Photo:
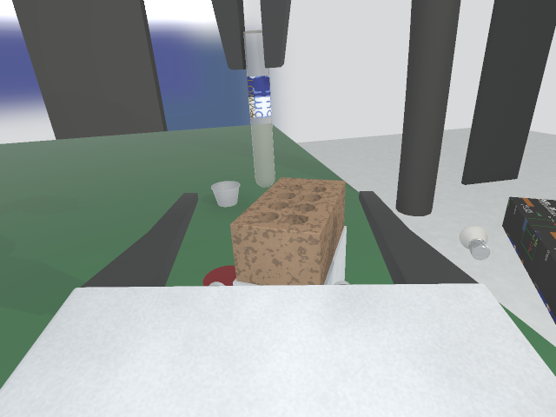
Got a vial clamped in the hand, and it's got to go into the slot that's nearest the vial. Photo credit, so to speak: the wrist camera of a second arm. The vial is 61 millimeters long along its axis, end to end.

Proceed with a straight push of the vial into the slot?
Yes. It's lined up and straight, so guide it straight in.
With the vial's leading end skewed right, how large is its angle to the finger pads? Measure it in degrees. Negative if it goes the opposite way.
0.0
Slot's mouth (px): (267,216)
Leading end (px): (265,186)
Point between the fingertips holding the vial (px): (256,68)
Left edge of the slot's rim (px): (256,217)
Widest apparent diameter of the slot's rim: 23 px
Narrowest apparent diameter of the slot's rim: 9 px
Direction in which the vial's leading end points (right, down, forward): [0.05, 0.92, 0.39]
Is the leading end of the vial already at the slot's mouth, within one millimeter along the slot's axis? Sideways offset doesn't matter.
No
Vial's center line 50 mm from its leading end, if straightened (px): (257,64)
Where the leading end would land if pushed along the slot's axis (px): (267,216)
